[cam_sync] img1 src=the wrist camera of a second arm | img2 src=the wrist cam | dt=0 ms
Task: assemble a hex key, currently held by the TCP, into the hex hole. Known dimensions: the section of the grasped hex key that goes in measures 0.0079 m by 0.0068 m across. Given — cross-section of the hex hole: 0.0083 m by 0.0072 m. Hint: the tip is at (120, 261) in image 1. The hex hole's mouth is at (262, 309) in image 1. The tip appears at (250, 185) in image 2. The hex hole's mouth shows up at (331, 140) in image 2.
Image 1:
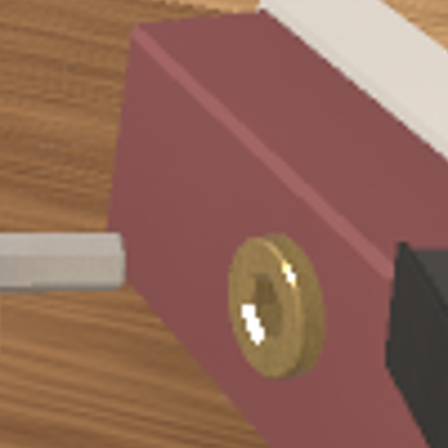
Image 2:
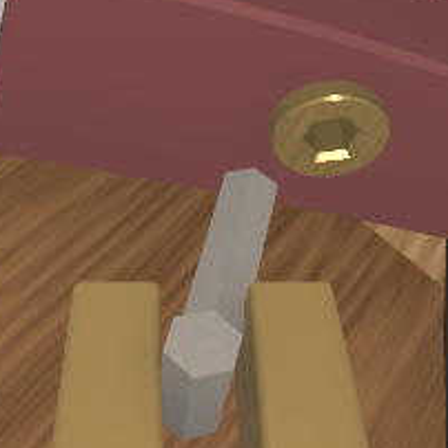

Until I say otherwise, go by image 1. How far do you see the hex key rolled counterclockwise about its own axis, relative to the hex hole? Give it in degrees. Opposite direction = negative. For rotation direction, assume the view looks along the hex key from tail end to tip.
15
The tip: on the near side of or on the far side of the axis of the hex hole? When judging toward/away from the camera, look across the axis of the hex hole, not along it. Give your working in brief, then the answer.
Image 1: tip at (120, 261), hex hole at (262, 309)
Image 2: tip at (250, 185), hex hole at (331, 140)
Let g be the gap along the axis, d the offset away from image 1's camera, and s the offset downward in image 1
s ≈ -8.7 mm
In image 1 it looks 16.4 mm out along the axis: 0.88 g + 0.48 d + 0.01 s = 16.4
In image 2 it looks -11.5 mm across the axis (right is positive): -1.0 d - 0.01 s = -11.5
Solving: g = 12.4 mm, d = 11.6 mm
So: Far side
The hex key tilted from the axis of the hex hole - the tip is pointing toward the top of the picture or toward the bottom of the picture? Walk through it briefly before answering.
Tip at (120, 261)
10 mm back along its center line: (42, 262)
If it were straight, that would be at (49, 272)
The difference has a component of 11.3 px toward the top of the picture
At about 7.93 px/mm, that's 11.3 / 7.93 = 1.4 mm
Its tail end leans asin(1.4 / 10) = 8° that way, so its tip points toward the bottom of the picture
So: Down
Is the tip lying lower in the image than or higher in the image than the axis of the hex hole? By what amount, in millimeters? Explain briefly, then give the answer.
Tip at (120, 261), hex hole at (262, 309)
Gap along the axis ≈ 12.4 mm
Pushed straight in, it lands at (207, 248)
Its miss has a component of 68.8 px toward the top of the picture
Scale that way ≈ 7.92 px/mm
Offset = 68.8 / 7.92 = 8.7 mm
So: Higher, 8.7 mm
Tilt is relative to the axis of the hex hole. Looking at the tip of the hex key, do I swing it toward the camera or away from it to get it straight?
Away
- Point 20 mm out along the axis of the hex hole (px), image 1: (116, 333)
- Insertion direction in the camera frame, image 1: [0.93, -0.13, 0.34]
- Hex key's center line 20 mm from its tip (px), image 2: (217, 310)
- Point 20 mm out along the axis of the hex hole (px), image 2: (355, 253)
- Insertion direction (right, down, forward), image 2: [0.00, -0.86, 0.51]
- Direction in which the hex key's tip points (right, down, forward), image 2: [0.28, -0.80, 0.53]
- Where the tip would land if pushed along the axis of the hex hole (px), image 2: (241, 117)
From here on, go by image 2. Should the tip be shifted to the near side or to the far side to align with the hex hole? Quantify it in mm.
Far side, 7.9 mm
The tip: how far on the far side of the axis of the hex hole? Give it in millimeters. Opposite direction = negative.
-7.9
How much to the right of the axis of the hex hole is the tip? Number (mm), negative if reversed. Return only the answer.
-12.1
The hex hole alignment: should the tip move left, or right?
Right
